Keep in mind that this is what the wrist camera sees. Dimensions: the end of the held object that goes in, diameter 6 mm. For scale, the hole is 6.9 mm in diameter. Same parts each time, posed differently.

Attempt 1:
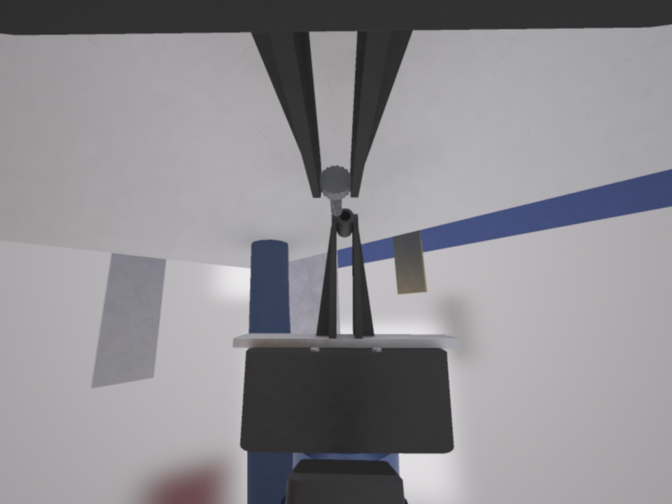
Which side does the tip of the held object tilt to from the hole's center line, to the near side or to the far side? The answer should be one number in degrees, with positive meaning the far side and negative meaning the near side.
0

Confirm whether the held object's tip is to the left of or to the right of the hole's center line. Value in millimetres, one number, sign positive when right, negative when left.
-5.1

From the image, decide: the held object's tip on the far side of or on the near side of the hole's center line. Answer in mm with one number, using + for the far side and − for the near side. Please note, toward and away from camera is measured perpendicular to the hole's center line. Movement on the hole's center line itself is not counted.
-6.1

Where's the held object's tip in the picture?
(336, 211)

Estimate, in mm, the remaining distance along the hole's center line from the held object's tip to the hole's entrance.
18.2 mm

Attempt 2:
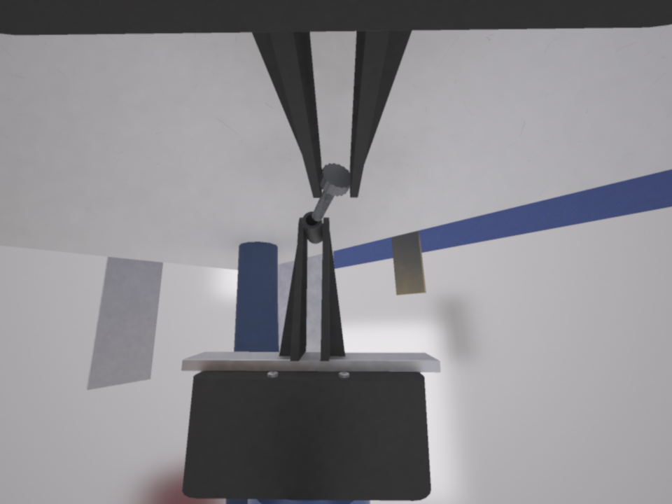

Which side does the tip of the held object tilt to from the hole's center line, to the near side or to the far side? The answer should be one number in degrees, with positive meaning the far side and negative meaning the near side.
-8

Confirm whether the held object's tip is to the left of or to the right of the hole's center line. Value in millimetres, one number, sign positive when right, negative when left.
3.1

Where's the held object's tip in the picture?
(317, 216)

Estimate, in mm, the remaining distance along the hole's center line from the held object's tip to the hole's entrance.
3.3 mm
